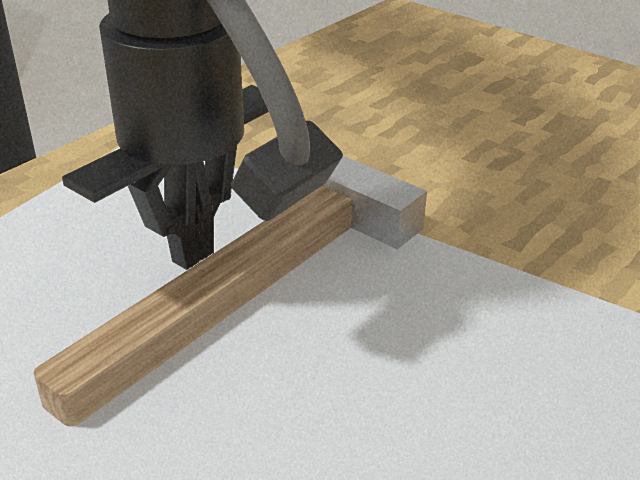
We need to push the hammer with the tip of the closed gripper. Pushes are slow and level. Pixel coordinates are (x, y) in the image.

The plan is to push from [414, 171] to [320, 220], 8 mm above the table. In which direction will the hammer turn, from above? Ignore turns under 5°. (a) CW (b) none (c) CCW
b
